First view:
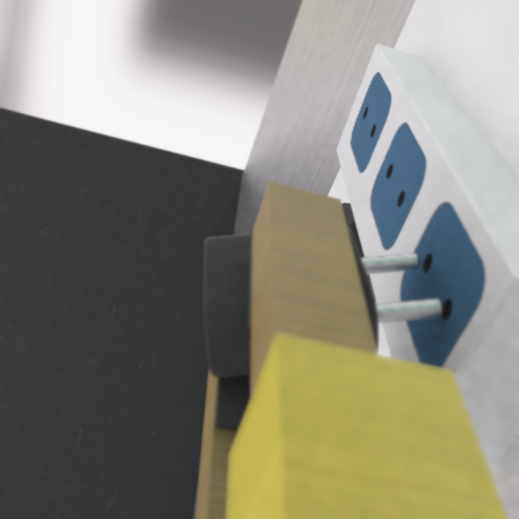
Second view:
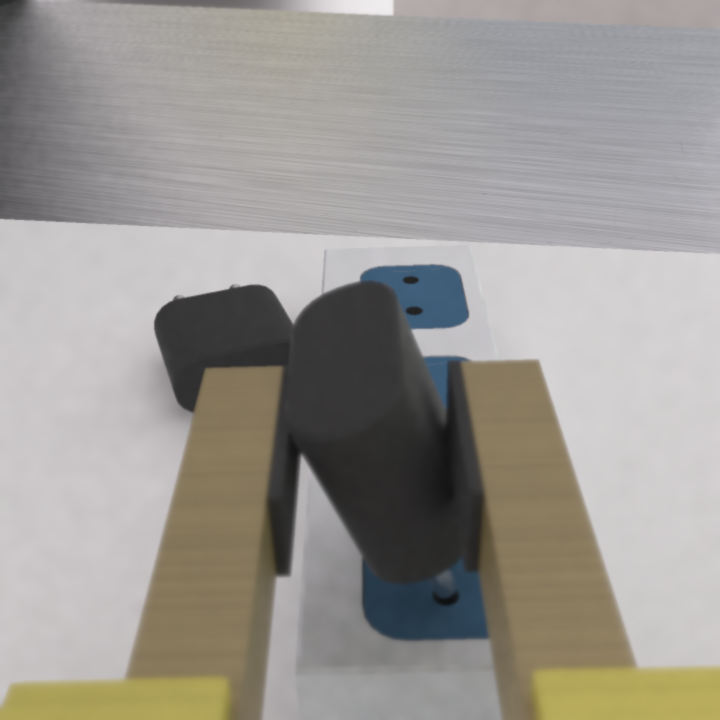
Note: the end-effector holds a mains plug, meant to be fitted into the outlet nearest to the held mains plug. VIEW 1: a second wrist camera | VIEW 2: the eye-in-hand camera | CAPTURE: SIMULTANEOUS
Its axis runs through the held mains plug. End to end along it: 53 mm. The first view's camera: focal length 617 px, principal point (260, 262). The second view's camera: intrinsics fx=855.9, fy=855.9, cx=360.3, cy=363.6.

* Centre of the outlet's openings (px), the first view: (436, 285)
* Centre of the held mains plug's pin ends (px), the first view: (428, 283)
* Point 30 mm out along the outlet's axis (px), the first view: (318, 257)
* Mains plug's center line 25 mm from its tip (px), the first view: (324, 292)
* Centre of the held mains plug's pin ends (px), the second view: (441, 550)
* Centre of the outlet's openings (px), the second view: (441, 558)
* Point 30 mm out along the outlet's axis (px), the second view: (445, 440)
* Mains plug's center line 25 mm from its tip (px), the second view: (399, 465)
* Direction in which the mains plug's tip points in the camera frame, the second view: [0.36, 0.74, 0.57]
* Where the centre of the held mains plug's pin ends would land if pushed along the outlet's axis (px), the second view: (441, 557)
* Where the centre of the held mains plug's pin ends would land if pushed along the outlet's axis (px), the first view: (436, 285)

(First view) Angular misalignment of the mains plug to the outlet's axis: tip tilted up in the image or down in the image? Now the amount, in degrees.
18° up

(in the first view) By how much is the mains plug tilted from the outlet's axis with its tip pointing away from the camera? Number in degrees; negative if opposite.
-7

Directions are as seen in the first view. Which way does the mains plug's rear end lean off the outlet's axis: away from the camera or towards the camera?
Away
